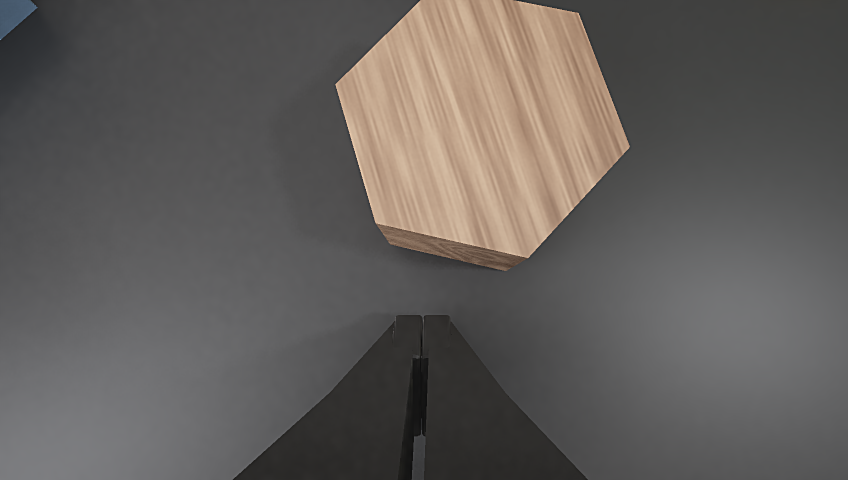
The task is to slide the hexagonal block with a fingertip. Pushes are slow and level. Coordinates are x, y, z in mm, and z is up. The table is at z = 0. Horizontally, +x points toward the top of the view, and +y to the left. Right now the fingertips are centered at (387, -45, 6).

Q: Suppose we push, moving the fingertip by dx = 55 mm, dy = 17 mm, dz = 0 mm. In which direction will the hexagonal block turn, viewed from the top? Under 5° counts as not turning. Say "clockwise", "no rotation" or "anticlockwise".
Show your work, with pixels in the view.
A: The push goes from (423, 351) to (361, 143).
In the view, it goes mostly up.
The center of mass is at (474, 141). Projected to the push's height, it's at (471, 154).
The push's line passes left of the center of mass.
Pushing up, left of the center of mass, turns it clockwise.
Answer: clockwise
